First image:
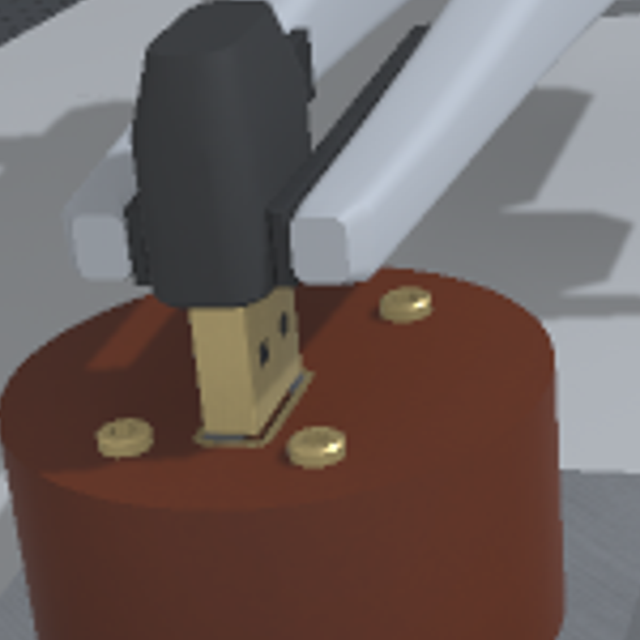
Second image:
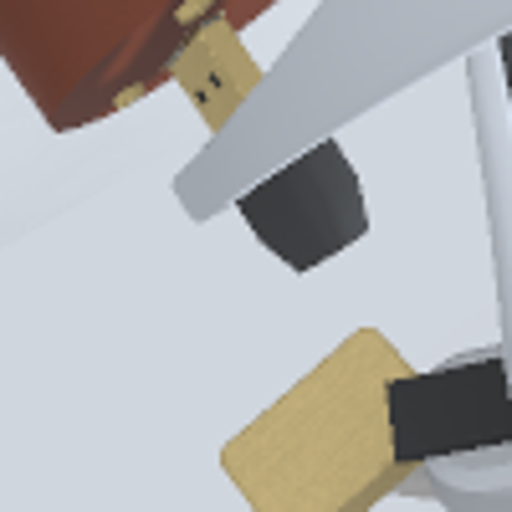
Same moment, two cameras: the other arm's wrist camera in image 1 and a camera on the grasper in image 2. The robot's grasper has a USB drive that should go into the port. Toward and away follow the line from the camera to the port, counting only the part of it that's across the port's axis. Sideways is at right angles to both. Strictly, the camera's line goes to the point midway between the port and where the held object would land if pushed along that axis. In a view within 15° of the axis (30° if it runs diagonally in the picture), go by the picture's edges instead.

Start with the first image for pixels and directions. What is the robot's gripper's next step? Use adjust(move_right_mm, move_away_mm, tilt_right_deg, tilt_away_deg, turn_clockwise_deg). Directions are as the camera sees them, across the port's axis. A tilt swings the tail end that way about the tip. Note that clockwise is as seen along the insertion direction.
adjust(0.0, 0.0, 0, 0, 0)

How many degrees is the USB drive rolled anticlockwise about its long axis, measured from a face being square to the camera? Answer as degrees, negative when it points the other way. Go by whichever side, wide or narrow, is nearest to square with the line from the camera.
-21

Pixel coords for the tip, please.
(254, 402)

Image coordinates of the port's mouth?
(255, 406)

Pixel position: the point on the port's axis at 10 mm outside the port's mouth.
(241, 292)

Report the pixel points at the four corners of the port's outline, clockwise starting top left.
(249, 372), (307, 373), (260, 443), (200, 440)

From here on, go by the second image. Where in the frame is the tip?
(194, 43)

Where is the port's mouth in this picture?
(192, 40)

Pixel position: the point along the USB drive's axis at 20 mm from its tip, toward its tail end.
(286, 177)

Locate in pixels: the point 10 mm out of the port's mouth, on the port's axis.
(239, 106)

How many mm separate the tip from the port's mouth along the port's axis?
0.4 mm

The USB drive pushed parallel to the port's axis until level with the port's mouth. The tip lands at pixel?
(192, 40)

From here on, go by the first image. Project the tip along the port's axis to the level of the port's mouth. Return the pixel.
(255, 406)
